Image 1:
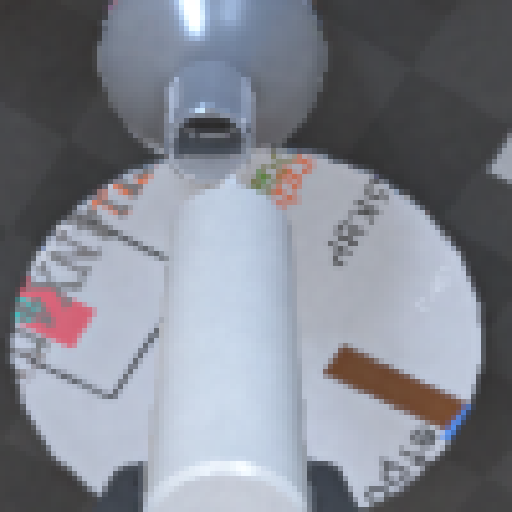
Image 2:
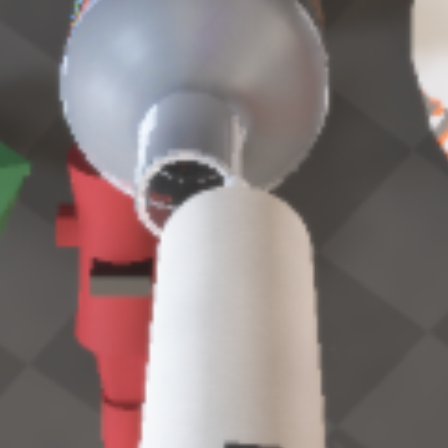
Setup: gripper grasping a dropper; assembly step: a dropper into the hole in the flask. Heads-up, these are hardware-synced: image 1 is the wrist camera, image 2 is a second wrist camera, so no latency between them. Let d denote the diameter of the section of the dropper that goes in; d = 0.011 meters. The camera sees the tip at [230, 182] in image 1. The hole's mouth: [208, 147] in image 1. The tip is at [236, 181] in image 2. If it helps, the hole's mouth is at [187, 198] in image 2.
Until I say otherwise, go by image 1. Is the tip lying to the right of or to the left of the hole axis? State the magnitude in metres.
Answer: Right, 0.0037 m
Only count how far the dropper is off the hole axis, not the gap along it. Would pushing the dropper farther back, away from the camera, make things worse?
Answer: Yes
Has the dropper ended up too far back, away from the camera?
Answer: Yes
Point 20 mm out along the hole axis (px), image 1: [206, 204]
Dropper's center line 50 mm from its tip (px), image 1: [228, 349]
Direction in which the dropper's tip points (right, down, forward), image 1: [0.05, -0.34, 0.94]
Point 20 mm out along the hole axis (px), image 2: [182, 272]
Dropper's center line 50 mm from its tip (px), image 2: [233, 390]
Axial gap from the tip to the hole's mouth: 0.0003 m
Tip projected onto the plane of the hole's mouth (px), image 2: [236, 180]
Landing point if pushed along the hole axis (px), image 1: [230, 182]
